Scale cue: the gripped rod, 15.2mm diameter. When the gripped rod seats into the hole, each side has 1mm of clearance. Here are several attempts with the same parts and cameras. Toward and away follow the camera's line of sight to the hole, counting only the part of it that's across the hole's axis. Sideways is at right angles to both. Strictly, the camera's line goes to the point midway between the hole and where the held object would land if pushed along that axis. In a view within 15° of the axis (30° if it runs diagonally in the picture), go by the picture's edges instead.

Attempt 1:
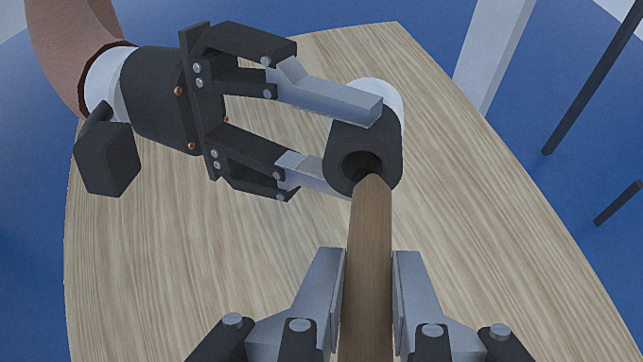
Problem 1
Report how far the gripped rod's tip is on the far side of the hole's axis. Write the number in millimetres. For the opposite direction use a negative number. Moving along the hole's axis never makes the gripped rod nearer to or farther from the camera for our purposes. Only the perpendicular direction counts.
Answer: 2.4

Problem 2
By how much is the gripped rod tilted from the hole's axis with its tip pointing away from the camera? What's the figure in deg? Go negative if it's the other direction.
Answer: 0

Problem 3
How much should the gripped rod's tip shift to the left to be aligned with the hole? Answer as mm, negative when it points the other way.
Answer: 4.7
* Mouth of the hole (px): (362, 169)
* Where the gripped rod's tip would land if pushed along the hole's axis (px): (373, 175)
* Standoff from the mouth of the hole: 2.5 mm

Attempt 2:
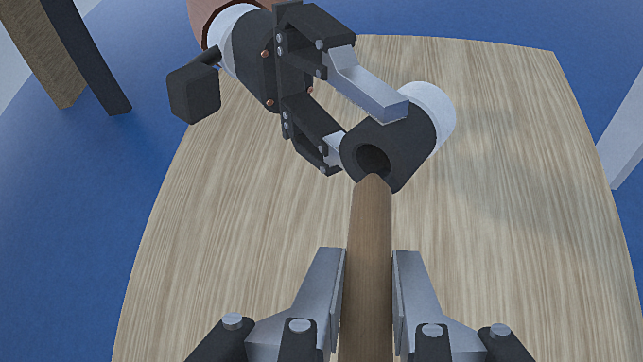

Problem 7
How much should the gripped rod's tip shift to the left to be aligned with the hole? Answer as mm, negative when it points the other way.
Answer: 4.9
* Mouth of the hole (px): (371, 163)
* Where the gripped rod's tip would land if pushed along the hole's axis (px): (381, 169)
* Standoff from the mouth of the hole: 6.8 mm

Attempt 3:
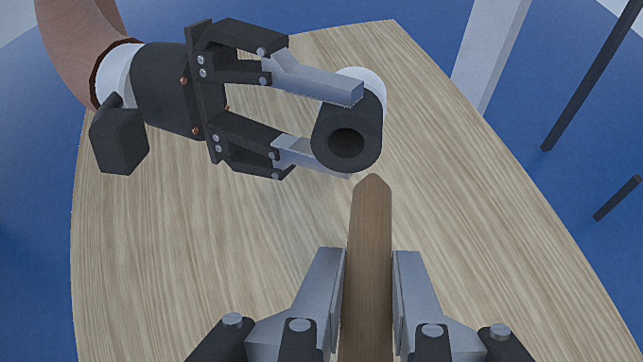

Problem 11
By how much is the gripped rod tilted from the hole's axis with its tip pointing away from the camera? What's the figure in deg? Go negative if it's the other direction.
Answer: 0

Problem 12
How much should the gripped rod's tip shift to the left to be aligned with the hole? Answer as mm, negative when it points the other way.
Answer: 13.3
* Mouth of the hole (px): (345, 145)
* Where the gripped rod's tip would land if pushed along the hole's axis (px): (374, 145)
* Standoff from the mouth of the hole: 23.7 mm

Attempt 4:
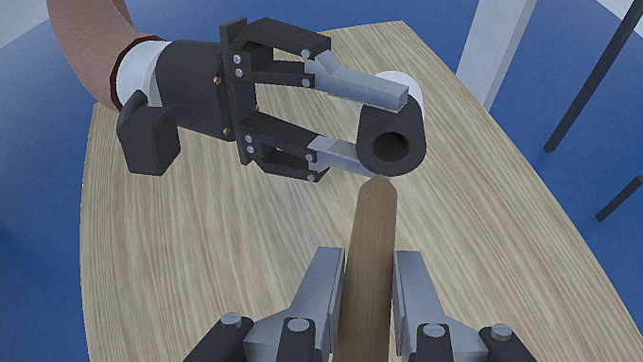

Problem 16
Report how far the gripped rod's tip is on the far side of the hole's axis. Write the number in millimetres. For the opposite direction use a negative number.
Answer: -2.3

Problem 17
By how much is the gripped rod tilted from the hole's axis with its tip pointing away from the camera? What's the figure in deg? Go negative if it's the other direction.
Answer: 1

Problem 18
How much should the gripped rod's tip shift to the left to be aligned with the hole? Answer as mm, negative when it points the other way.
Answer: -4.7
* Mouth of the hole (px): (391, 149)
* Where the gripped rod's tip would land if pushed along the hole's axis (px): (381, 145)
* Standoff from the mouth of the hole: 25.4 mm

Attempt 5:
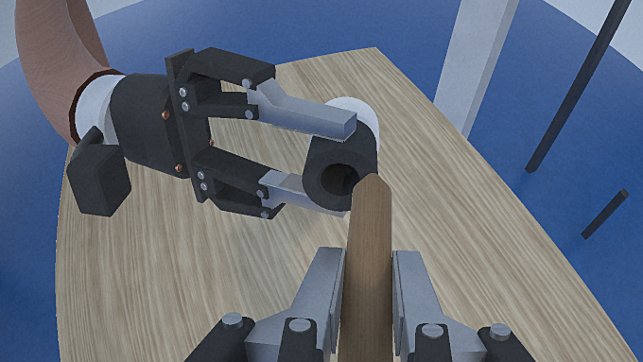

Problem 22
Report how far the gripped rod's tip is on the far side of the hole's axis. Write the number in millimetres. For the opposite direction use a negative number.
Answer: -6.6

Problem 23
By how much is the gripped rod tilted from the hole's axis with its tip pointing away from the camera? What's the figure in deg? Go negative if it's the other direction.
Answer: -5

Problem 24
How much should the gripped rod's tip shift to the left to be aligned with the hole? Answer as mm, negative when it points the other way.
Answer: 13.8
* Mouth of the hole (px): (339, 182)
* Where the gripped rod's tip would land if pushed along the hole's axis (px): (372, 170)
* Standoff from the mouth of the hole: 6.1 mm

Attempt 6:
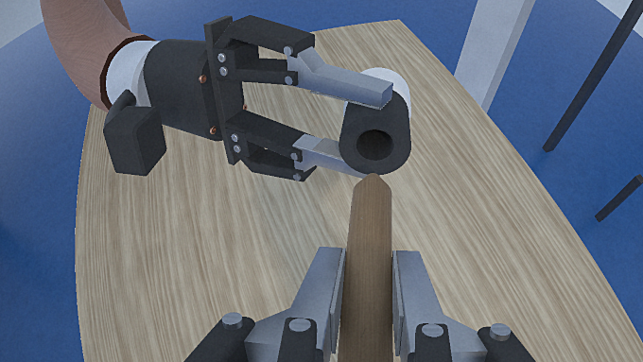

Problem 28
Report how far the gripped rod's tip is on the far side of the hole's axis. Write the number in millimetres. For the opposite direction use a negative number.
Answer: 0.0

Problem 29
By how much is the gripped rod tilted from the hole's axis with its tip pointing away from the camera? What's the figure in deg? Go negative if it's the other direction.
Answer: 0

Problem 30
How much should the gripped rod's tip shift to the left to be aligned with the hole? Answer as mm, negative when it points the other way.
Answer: 0.0
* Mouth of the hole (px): (374, 147)
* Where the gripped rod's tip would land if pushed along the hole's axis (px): (374, 147)
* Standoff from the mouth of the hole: 22.6 mm

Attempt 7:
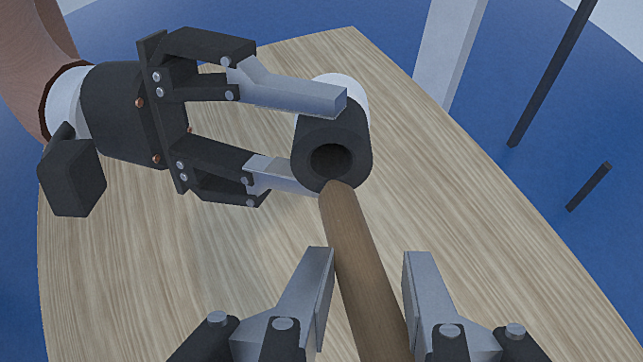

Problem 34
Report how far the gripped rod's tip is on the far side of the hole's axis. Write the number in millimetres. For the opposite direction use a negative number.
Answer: 9.6

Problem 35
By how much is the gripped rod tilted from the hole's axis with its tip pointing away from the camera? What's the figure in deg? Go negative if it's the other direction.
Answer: 3

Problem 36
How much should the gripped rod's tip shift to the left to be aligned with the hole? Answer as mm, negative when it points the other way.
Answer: 0.5
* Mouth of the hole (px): (331, 163)
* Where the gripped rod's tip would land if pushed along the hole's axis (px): (332, 182)
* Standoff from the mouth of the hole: 2.1 mm

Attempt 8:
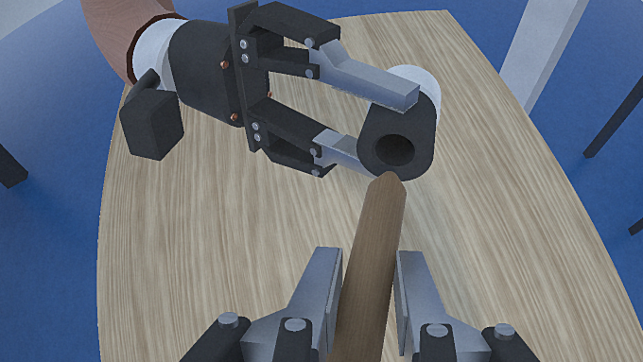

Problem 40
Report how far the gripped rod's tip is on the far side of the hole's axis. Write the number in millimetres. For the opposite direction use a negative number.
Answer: 2.3

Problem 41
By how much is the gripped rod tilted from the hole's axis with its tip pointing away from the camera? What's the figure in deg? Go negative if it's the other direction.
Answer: 0
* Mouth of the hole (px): (394, 152)
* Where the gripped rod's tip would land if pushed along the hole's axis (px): (394, 156)
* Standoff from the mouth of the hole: 12.9 mm
